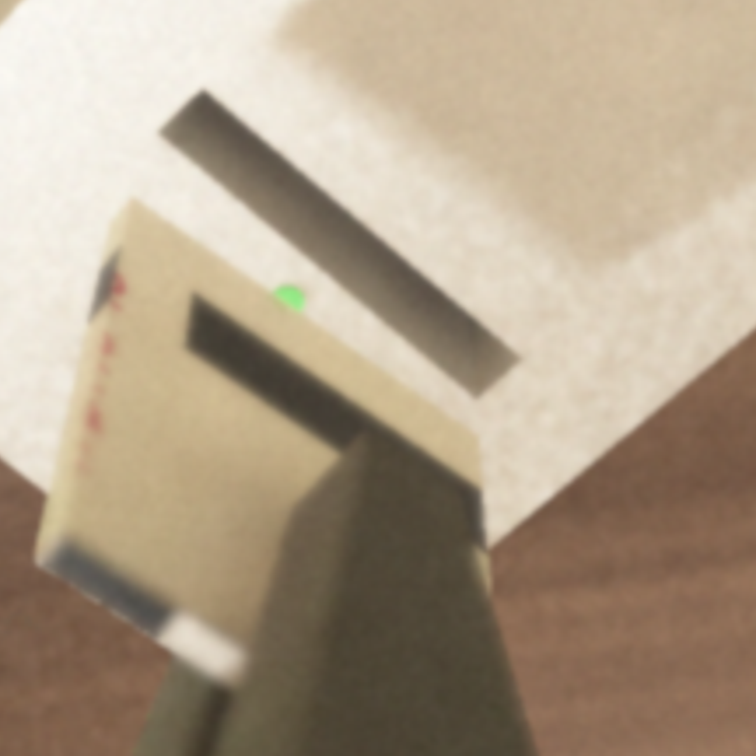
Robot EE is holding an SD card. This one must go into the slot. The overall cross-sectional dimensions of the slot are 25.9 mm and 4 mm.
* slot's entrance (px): [343, 247]
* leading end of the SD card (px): [297, 329]
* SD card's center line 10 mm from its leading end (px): [291, 425]
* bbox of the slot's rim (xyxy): [155, 86, 524, 400]
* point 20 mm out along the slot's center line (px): [340, 429]
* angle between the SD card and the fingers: 0 degrees
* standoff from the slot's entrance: 10.2 mm
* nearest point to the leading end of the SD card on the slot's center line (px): [342, 334]
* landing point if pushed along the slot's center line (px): [301, 243]

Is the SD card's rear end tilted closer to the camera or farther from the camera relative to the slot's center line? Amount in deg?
0 degrees

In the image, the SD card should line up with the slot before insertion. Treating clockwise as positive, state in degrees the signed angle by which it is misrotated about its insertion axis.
-5°

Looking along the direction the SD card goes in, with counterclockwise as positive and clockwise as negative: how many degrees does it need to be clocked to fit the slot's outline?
-5°
